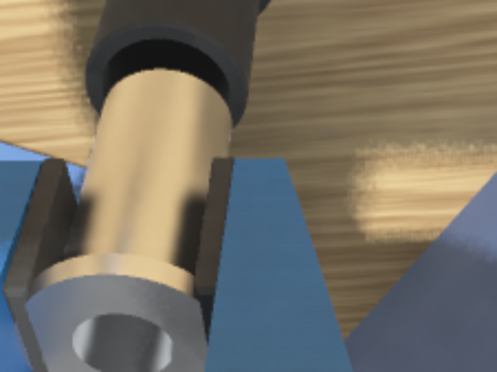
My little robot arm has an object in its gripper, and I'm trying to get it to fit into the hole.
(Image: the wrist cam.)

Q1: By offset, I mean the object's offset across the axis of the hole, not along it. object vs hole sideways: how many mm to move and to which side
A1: 0.7 mm, left

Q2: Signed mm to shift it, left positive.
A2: 0.7 mm
